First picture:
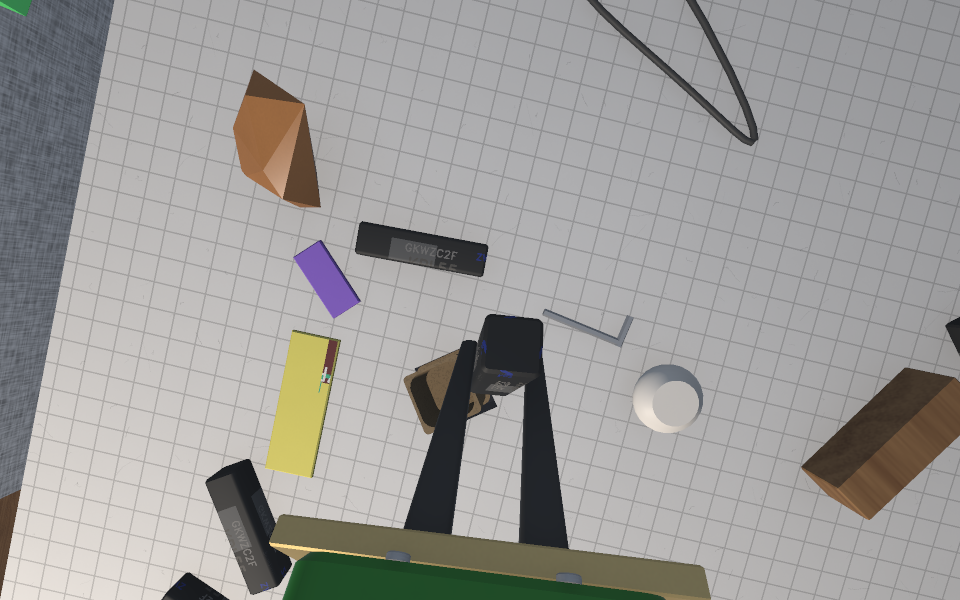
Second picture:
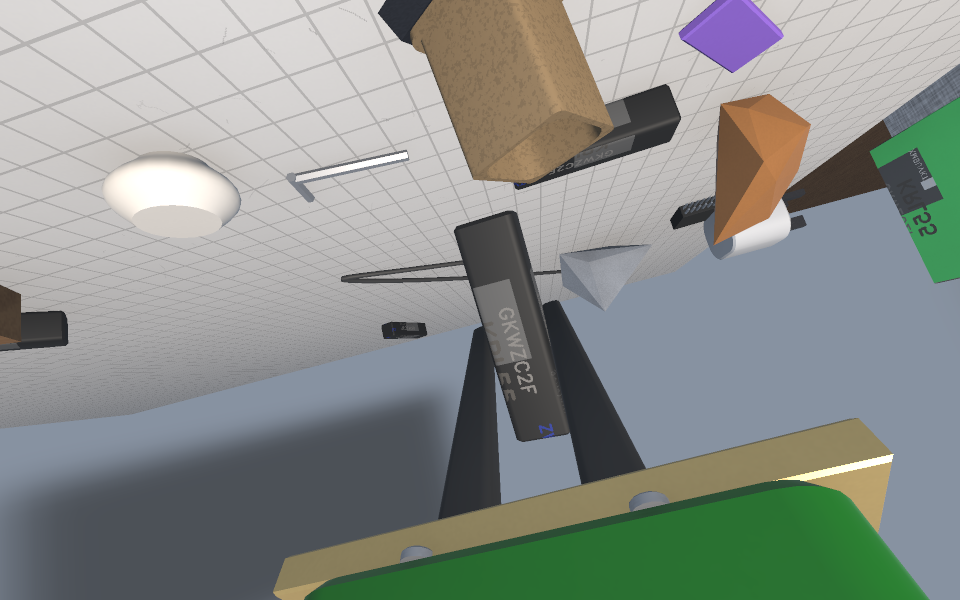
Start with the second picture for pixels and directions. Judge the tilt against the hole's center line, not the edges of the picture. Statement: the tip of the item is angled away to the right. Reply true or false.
true
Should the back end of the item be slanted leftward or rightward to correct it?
It should be slanted rightward.
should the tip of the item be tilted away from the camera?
yes
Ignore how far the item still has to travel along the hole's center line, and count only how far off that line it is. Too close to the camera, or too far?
Too far.
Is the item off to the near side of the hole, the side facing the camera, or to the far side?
far
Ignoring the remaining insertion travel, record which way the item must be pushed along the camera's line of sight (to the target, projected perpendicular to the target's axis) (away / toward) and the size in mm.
Toward, 10.8 mm
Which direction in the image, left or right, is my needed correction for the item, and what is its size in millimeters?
Right, 17.7 mm
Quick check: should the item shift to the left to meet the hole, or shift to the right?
It should shift to the right.
